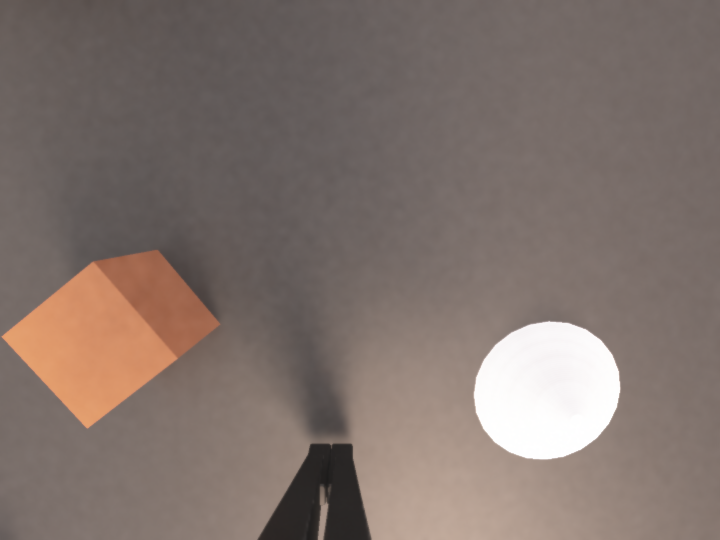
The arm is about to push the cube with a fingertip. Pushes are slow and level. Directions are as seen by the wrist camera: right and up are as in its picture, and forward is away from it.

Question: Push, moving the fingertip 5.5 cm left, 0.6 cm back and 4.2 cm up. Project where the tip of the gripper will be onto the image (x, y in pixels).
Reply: (170, 337)

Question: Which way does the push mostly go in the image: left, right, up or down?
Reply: left

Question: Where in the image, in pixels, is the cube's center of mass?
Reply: (126, 329)

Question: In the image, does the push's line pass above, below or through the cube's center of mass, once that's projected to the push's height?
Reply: Through it

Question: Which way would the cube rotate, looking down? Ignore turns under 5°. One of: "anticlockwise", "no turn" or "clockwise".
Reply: no turn
